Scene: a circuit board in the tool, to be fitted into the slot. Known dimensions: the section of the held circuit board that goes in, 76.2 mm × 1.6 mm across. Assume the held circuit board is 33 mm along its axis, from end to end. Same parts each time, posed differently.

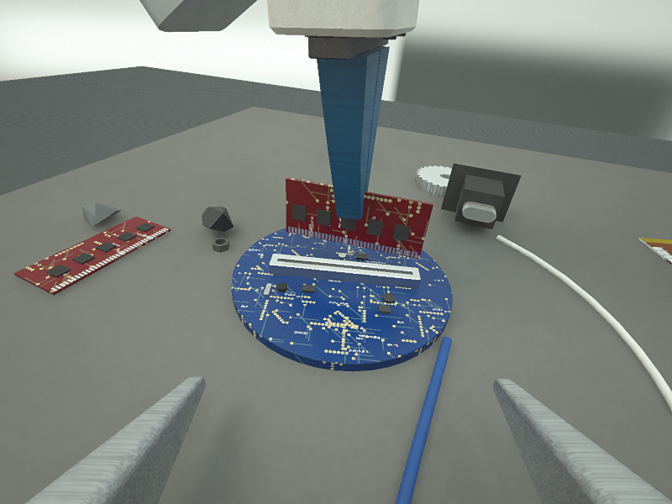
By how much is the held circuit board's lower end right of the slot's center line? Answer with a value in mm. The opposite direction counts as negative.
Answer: +2
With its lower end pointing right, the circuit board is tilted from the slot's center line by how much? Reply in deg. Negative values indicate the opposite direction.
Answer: 0
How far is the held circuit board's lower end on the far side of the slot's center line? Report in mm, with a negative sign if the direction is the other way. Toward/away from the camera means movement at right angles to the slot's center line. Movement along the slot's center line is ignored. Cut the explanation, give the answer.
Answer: +3
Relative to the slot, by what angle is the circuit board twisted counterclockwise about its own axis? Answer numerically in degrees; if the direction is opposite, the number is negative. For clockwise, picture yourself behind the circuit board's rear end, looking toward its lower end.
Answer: -11
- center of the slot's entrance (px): (345, 265)
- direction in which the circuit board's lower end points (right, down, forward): [-0.08, 0.83, 0.56]

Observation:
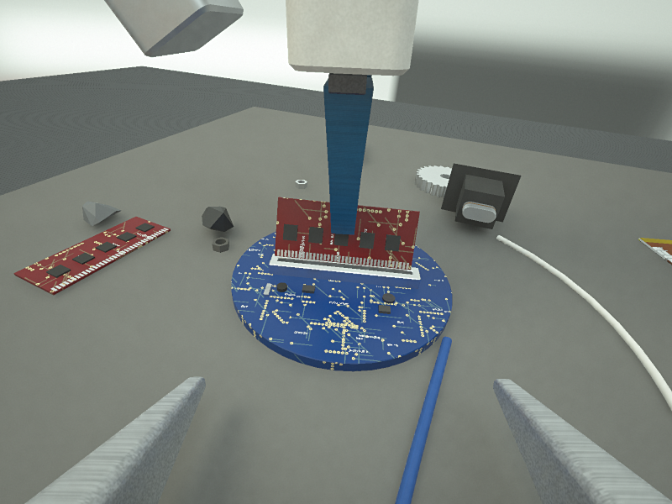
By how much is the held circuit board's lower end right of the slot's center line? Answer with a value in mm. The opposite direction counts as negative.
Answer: -2
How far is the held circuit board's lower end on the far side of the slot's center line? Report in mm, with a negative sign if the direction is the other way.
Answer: -3
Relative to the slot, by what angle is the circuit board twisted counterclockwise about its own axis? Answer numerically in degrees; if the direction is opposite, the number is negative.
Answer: 0
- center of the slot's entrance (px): (345, 265)
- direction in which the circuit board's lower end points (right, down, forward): [-0.10, 0.97, 0.23]

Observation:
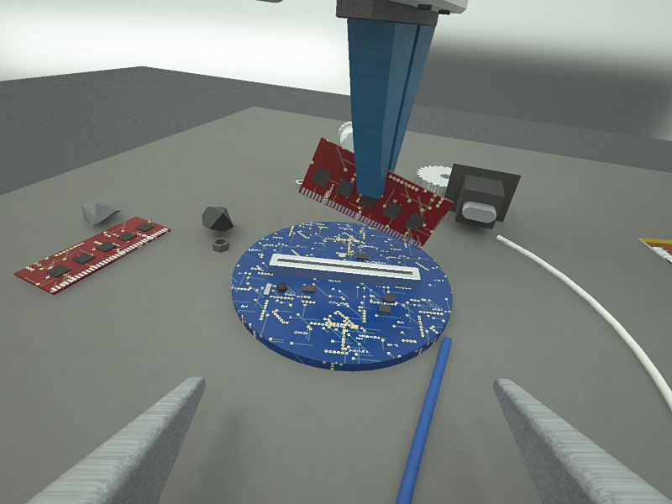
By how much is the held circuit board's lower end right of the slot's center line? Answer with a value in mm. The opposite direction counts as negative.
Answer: +6
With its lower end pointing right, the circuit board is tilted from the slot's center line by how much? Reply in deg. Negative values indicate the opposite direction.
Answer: -20
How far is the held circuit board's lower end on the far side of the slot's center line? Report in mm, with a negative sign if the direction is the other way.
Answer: +12
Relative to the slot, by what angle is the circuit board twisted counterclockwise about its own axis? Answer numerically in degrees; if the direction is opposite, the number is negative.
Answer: -4
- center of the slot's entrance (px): (345, 265)
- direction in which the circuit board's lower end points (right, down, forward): [-0.41, 0.74, 0.53]

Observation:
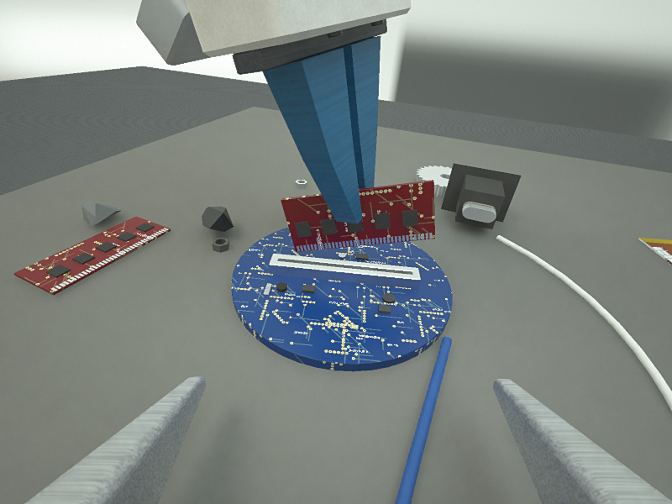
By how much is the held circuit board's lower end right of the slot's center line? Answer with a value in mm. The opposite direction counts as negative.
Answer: +8
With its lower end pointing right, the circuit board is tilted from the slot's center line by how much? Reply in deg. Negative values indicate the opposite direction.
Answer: +14
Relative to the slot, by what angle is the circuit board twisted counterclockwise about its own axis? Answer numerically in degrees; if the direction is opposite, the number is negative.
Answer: -2
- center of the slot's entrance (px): (345, 265)
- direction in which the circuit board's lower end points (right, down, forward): [0.17, 0.82, 0.55]

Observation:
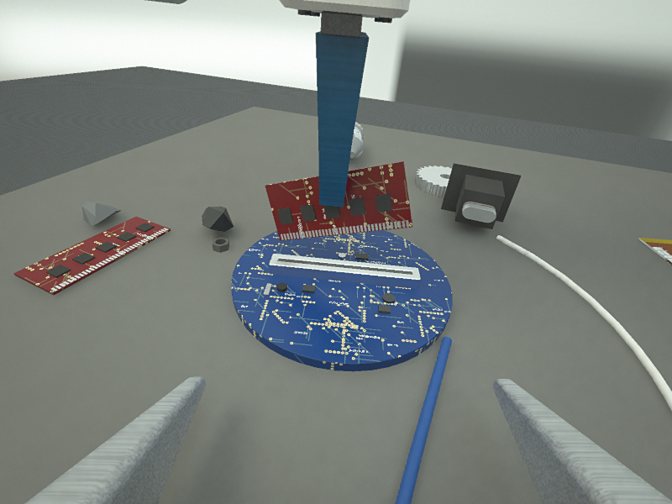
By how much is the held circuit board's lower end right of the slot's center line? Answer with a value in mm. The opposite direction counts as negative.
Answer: -4
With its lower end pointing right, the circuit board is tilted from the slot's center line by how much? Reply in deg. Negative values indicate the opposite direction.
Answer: +17
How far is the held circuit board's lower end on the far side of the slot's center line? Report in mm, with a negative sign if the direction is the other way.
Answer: +1
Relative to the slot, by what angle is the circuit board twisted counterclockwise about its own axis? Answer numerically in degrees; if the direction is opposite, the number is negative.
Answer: -14
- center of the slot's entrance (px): (345, 265)
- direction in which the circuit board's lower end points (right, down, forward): [0.20, 0.92, 0.32]

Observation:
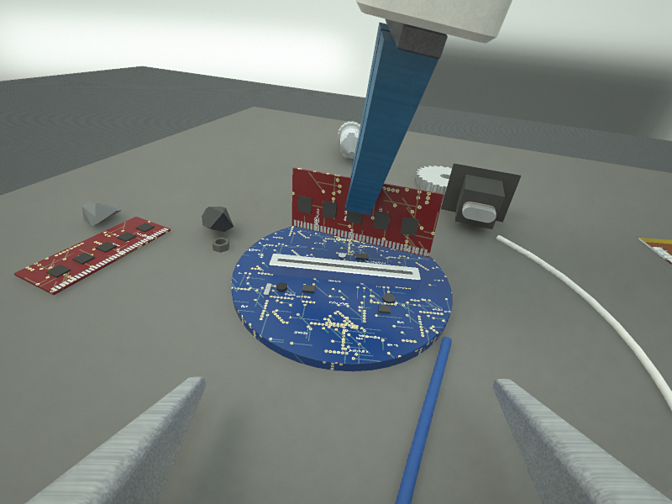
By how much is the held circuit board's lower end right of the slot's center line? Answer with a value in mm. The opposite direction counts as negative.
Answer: +5
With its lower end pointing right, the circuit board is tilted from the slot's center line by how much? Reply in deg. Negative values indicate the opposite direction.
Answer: +1
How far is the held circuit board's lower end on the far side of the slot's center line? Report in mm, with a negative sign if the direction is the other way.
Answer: -3
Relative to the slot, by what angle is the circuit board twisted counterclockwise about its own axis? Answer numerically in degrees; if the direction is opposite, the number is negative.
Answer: -18
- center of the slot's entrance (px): (345, 265)
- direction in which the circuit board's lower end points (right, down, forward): [-0.07, 0.88, 0.47]

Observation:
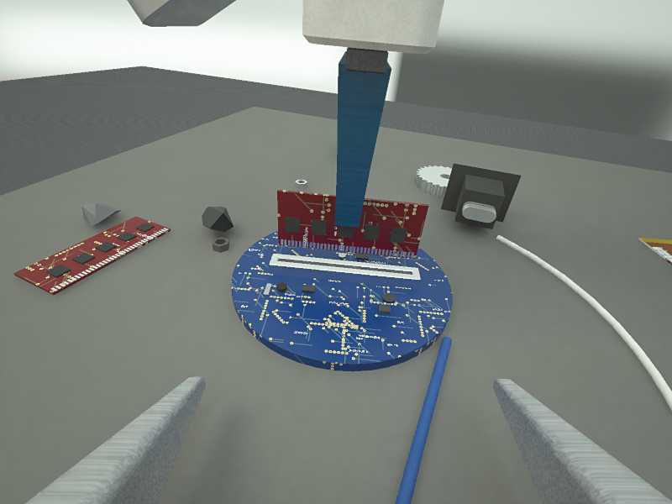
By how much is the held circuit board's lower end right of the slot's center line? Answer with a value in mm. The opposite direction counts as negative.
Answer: 0
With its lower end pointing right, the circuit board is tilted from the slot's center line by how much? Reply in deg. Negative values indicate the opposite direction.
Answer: 0
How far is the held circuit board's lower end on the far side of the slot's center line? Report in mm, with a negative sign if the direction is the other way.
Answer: 0
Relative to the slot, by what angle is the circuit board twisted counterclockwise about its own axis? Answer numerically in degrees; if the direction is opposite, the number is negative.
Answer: 0
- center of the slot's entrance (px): (345, 265)
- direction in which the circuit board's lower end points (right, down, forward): [-0.08, 0.83, 0.56]

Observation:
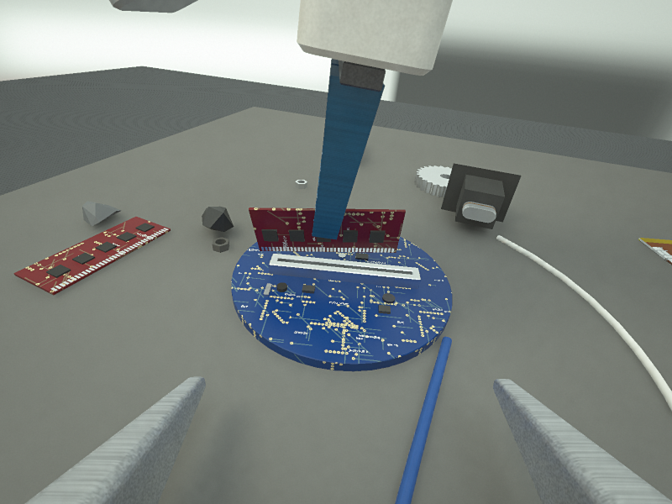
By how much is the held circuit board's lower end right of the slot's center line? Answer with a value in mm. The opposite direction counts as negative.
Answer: -10
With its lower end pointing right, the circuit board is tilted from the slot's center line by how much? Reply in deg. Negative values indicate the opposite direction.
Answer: +3
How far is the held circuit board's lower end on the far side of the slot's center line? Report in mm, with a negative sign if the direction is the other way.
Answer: +1
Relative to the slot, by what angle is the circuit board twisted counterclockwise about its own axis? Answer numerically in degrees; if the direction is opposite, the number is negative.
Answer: +4
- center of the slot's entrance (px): (345, 265)
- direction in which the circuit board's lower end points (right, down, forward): [-0.01, 0.61, 0.79]
